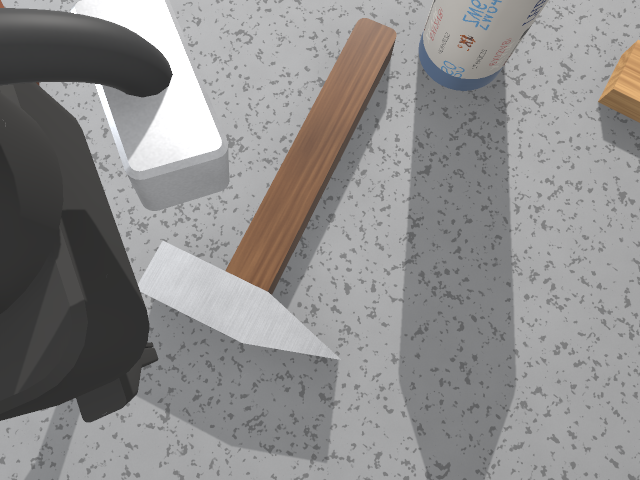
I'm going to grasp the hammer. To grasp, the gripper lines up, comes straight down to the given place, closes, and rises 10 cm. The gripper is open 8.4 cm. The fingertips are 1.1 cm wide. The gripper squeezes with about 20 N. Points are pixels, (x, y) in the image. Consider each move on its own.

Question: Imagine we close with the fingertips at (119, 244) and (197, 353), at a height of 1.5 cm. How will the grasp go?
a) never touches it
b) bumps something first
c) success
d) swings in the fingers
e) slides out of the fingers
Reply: e

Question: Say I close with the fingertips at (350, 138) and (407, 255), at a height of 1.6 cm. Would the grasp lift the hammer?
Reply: No.
